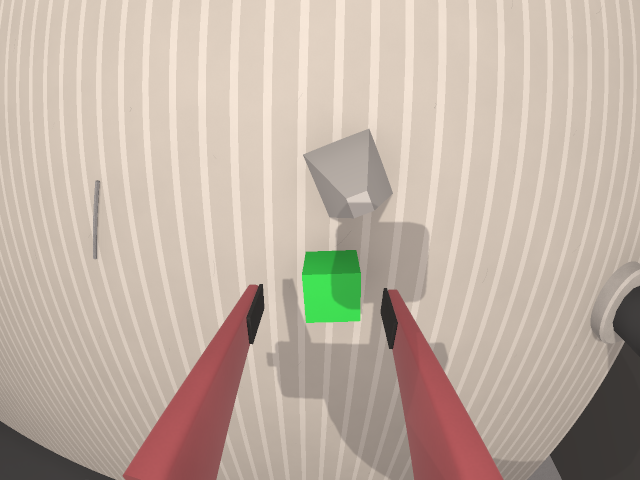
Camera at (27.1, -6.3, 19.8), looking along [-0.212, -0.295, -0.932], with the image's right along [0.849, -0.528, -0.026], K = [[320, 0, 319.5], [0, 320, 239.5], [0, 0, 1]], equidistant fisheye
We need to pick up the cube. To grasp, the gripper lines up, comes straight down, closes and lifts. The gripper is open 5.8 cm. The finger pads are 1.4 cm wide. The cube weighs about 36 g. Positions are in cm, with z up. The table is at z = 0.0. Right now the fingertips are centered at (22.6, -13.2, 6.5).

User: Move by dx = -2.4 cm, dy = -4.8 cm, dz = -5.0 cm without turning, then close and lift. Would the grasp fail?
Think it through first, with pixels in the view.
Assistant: Open fingertips: (290, 323) and (372, 326)
Their height above the table: 1.6 cm
Way in: clear.
Between the pads: nothing. They close 0.8 cm to the side of it.
Answer: Yes.

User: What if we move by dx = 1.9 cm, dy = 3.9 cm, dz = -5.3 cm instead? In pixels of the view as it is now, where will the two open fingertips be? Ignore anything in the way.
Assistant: (268, 186) and (365, 189)

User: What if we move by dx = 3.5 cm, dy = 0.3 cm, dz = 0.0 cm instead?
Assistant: (321, 258) and (442, 261)

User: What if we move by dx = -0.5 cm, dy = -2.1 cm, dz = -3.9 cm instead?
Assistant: (288, 291) and (380, 294)

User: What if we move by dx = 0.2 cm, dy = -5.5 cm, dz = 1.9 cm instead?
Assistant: (325, 390) and (433, 387)

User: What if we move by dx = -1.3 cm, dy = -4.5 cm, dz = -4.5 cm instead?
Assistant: (299, 318) and (383, 320)

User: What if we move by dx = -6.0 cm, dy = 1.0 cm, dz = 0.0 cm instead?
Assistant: (172, 325) and (271, 335)

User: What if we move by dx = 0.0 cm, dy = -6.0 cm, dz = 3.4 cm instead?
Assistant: (326, 418) and (439, 414)
